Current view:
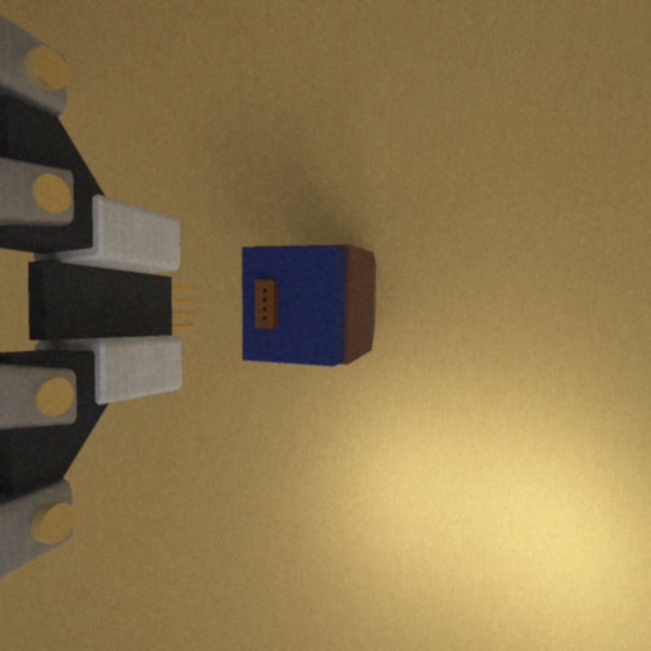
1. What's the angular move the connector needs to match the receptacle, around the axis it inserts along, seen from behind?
3.3 degrees clockwise
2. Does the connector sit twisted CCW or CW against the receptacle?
It sits twisted 3.3° CCW.
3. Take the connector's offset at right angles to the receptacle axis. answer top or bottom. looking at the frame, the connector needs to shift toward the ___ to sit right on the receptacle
bottom
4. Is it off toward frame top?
Yes
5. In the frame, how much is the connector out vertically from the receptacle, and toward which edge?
0.6 mm, toward the top edge
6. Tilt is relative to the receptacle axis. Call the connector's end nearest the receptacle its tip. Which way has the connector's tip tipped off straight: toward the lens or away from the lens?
Toward the lens, by 4.6°.
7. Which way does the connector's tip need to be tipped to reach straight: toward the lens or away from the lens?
Away from the lens, by 4.6°.
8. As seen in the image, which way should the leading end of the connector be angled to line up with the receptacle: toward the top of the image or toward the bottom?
top
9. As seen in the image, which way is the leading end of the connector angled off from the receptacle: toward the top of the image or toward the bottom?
bottom
